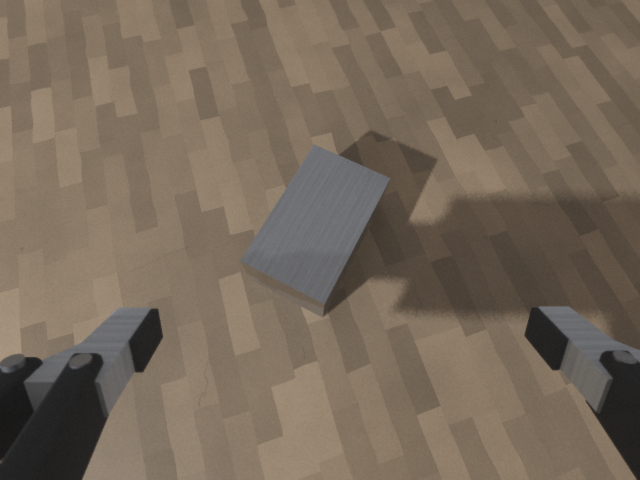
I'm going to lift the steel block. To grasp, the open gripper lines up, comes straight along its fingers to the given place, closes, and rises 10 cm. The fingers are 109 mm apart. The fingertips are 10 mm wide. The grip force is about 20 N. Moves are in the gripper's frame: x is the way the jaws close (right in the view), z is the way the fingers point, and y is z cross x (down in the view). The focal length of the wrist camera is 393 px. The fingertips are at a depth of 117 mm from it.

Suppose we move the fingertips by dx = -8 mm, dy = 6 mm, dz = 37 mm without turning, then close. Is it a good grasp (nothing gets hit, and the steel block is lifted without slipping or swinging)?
Yes

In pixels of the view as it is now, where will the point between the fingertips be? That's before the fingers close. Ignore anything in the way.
[316, 278]

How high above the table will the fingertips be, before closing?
10 mm

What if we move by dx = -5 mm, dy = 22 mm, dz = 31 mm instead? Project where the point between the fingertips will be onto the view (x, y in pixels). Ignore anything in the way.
[324, 323]
